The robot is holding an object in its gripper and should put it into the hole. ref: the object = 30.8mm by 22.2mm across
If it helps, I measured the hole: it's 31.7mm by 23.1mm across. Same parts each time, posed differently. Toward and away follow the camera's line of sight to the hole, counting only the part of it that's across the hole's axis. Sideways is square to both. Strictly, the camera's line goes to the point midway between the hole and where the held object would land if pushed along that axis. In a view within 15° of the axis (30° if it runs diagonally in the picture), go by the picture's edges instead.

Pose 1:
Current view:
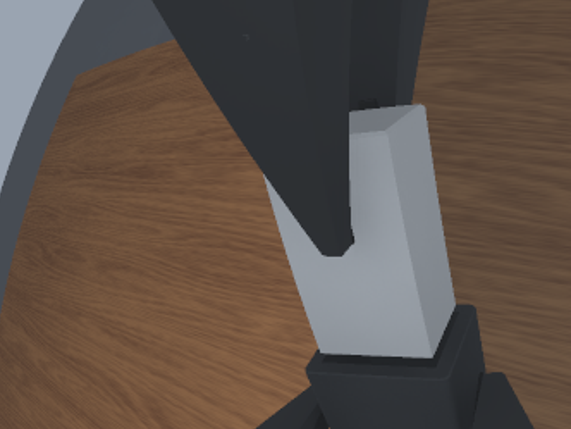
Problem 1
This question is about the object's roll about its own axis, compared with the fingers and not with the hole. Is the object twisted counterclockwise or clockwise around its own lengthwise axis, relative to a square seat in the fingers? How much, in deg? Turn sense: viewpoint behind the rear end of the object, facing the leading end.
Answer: 0°
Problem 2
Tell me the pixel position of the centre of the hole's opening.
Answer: (391, 336)
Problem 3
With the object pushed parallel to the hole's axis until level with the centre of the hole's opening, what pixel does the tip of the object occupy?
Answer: (391, 336)

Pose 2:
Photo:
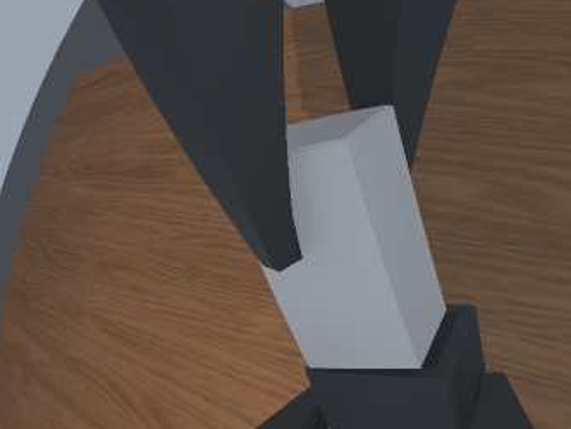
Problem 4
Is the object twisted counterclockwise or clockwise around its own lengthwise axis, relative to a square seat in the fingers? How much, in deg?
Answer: counterclockwise, 20°
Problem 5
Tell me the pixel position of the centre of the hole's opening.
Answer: (391, 336)
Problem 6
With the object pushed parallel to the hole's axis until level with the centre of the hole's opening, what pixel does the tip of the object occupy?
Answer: (381, 350)

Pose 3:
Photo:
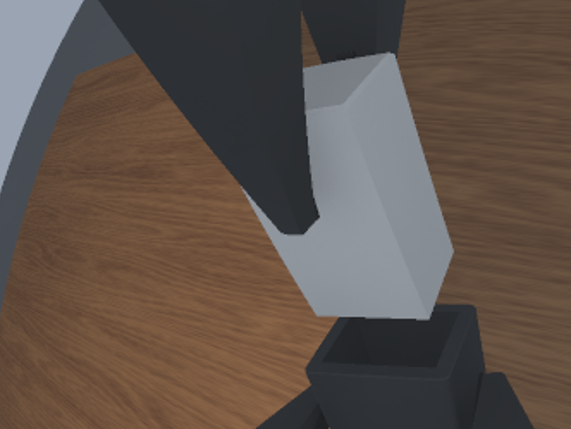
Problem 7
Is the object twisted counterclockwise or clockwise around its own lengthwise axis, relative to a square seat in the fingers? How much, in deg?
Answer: 0°
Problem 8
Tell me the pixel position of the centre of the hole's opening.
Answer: (391, 336)
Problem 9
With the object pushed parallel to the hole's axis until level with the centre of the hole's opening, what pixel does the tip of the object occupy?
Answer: (398, 333)

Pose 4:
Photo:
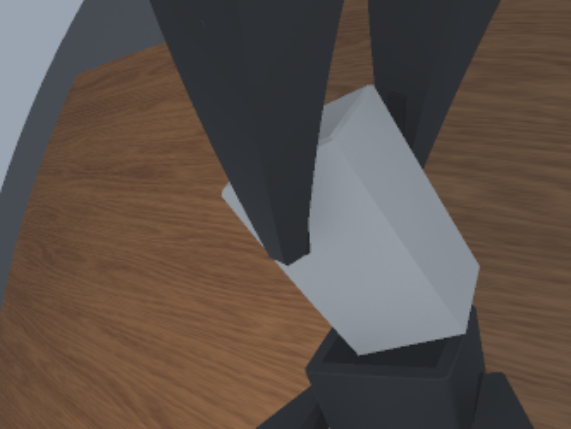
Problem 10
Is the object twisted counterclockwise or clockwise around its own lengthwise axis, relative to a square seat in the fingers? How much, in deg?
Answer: counterclockwise, 15°
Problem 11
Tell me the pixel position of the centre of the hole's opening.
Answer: (391, 336)
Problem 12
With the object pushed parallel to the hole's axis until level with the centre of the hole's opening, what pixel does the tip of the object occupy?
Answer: (425, 334)

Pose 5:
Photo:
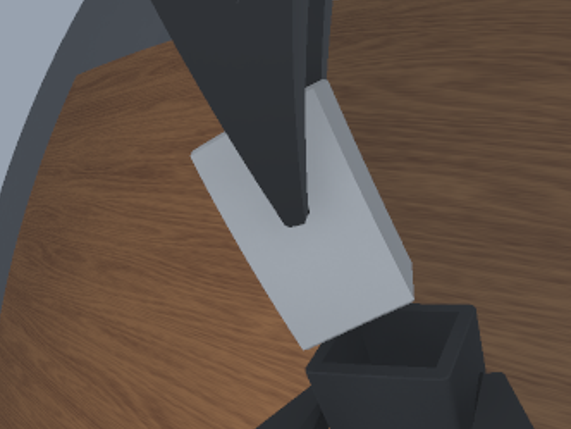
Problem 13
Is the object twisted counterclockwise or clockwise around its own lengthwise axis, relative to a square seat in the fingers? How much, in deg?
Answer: counterclockwise, 1°
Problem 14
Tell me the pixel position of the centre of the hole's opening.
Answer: (391, 336)
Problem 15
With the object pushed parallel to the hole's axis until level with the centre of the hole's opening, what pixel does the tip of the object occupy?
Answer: (369, 335)

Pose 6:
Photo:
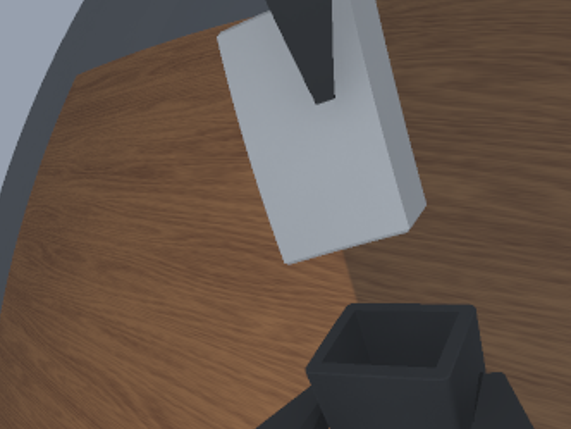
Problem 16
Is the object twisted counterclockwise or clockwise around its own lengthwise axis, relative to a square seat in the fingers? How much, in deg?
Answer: clockwise, 20°
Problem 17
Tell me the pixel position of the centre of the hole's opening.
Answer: (391, 336)
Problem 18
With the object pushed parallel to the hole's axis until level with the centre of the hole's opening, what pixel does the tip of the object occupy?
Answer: (384, 334)

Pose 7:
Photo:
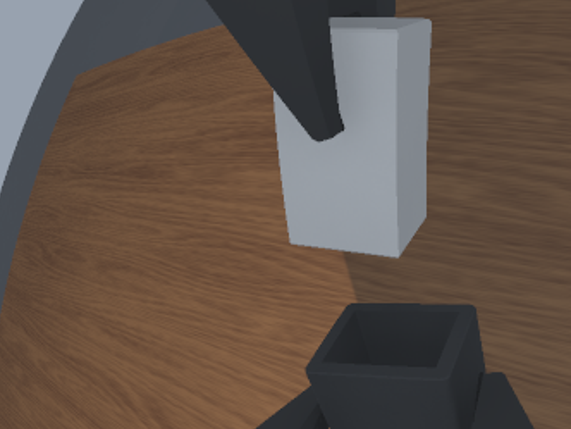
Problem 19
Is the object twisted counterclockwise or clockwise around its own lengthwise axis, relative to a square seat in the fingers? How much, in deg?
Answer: 0°
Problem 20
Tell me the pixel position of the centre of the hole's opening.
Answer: (391, 336)
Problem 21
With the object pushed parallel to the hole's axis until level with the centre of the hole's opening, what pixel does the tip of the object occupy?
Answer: (377, 303)

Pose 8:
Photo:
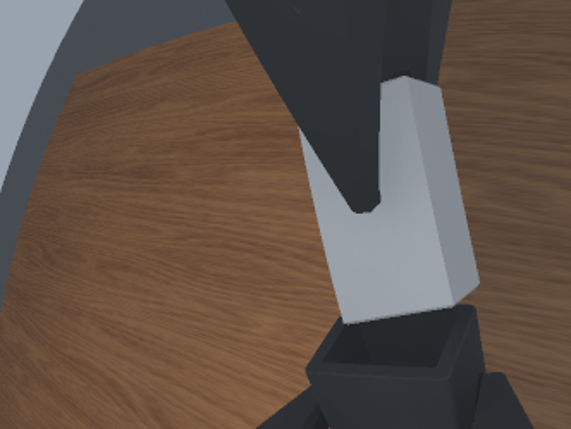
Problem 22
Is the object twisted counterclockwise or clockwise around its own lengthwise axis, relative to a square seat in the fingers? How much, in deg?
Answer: counterclockwise, 2°
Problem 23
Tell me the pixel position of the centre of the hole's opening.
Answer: (391, 336)
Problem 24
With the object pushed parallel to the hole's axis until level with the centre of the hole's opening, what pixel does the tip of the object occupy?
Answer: (418, 323)
